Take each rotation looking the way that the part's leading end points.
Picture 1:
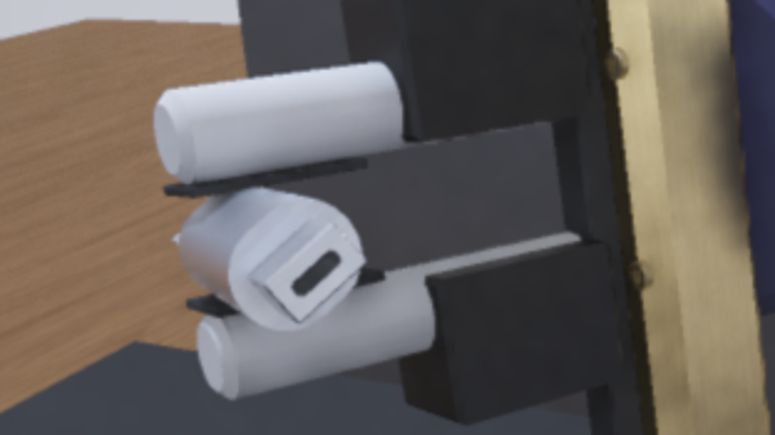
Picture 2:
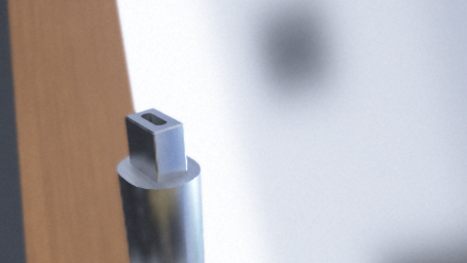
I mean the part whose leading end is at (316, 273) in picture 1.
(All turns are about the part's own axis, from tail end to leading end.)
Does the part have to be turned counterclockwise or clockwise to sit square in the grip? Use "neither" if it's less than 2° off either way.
Counterclockwise
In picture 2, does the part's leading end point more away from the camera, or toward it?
Toward
